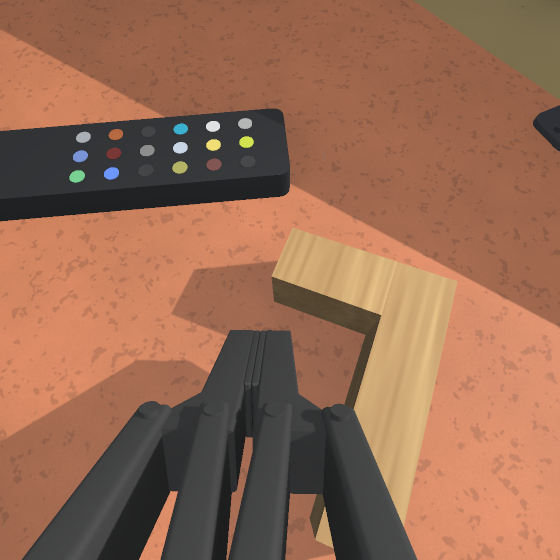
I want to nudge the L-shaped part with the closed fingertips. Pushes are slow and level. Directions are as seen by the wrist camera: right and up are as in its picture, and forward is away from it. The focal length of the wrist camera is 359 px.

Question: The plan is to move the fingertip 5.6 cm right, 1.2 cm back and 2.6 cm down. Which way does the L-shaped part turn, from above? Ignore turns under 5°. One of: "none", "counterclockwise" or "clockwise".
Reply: counterclockwise

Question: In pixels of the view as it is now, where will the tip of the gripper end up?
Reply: [429, 439]

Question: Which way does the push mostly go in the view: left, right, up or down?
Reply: right
